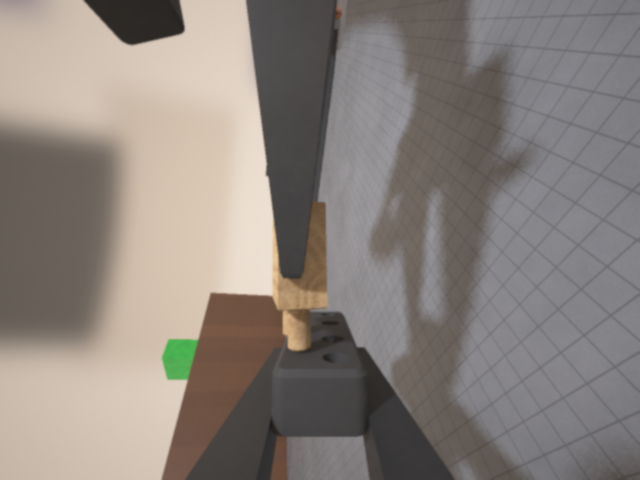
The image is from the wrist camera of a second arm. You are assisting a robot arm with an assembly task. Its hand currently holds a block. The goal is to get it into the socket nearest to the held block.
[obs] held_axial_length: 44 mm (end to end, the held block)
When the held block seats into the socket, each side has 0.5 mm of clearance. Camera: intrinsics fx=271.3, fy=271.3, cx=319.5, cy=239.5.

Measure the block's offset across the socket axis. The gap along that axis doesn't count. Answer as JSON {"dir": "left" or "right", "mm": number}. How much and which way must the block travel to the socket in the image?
{"dir": "right", "mm": 13}

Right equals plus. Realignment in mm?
13 mm

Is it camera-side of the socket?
No.

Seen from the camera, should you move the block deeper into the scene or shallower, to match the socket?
Shallower

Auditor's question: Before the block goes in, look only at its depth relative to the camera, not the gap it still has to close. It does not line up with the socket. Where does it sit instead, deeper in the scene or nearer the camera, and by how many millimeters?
Deeper in the scene, 5 mm

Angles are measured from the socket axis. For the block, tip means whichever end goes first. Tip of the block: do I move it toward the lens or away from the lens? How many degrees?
Away from the lens, 2°

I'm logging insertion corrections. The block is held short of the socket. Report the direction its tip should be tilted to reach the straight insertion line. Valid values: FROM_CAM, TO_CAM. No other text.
FROM_CAM
